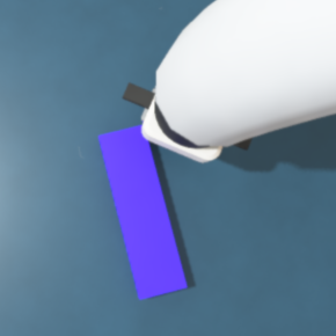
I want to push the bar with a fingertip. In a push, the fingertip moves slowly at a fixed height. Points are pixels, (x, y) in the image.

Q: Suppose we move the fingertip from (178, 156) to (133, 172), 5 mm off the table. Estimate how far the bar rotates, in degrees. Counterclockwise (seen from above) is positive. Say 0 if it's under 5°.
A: 26

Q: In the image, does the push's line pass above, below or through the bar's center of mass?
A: Above it

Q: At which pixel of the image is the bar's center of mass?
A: (141, 209)
